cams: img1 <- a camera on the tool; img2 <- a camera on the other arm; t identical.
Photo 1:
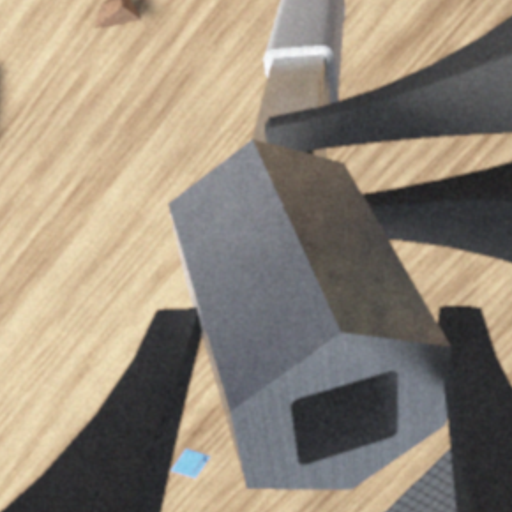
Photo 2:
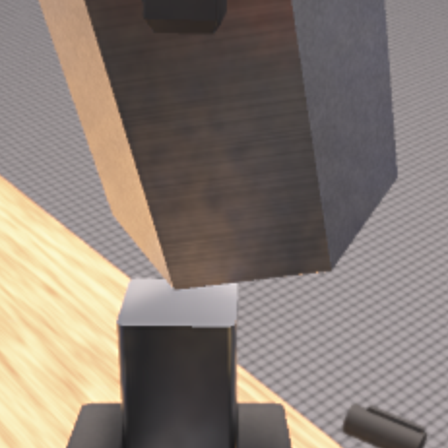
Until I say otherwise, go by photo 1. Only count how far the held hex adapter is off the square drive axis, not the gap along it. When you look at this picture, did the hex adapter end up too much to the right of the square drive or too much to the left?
left

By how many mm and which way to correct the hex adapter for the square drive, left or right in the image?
2 mm right

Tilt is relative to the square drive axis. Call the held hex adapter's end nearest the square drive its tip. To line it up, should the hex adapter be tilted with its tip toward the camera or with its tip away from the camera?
Tilt it 4° with its tip away from the camera.

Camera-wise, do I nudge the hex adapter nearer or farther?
farther

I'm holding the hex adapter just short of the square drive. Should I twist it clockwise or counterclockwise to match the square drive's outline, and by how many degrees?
Counterclockwise, 2 degrees.

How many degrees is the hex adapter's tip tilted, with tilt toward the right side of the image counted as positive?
-21°

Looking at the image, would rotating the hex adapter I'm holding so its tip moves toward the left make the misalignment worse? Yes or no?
Yes
